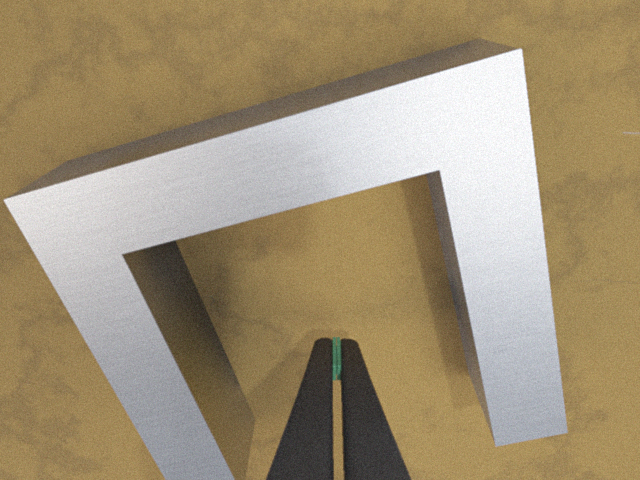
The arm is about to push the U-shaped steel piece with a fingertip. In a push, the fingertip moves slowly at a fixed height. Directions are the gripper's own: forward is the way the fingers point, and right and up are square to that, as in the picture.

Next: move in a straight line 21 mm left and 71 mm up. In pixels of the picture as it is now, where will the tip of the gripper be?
[266, 122]

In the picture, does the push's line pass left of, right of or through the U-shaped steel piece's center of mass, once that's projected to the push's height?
Through it

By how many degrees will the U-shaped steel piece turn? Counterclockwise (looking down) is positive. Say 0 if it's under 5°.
0

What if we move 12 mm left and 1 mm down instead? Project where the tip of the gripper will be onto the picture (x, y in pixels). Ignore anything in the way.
[298, 345]
